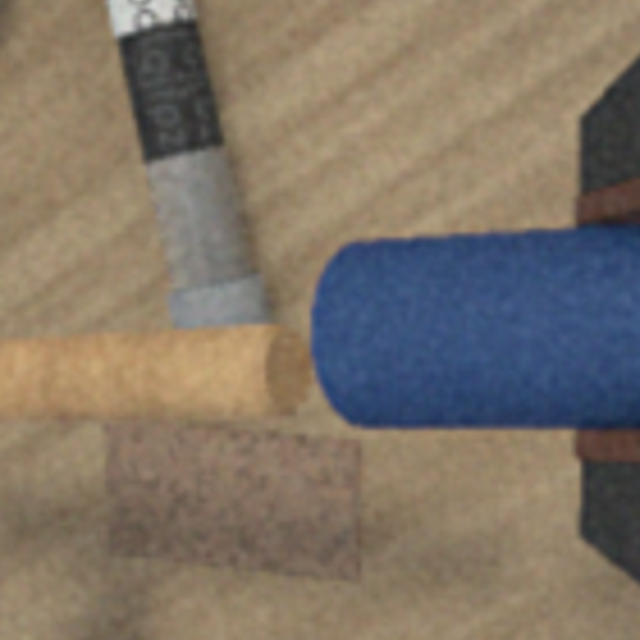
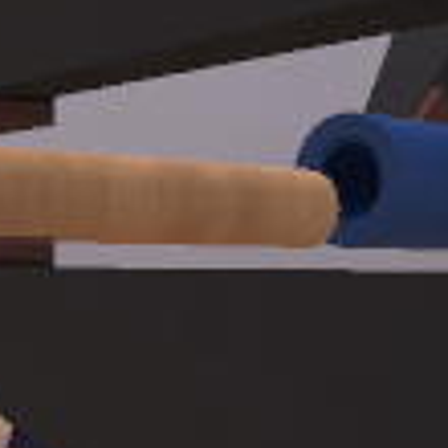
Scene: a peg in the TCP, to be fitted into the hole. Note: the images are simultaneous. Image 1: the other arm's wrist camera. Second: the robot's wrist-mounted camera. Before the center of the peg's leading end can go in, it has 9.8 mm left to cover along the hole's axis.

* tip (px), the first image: x=288, y=371
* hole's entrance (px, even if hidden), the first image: x=365, y=334
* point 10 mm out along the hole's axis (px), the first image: x=259, y=337
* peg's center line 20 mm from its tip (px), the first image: x=102, y=377
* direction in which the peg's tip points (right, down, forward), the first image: [0.81, -0.01, -0.58]
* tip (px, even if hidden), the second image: x=312, y=209
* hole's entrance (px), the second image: x=346, y=179
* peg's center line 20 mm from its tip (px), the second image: x=185, y=202
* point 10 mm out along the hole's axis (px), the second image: x=290, y=175
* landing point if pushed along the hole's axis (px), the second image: x=366, y=212
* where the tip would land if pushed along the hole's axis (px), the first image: x=390, y=369
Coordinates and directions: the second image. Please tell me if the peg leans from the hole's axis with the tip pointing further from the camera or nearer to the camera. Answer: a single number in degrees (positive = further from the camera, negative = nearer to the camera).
+1
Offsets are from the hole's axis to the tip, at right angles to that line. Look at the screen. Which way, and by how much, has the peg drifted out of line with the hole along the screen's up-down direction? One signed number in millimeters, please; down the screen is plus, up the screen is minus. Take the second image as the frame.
+3.2 mm
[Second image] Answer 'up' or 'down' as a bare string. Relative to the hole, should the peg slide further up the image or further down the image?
up
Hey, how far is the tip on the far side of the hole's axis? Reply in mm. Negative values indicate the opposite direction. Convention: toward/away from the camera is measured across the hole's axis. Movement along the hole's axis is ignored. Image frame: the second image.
-2.8
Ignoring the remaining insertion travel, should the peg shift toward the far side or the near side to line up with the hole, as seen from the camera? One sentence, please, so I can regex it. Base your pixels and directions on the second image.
It should shift toward the far side.
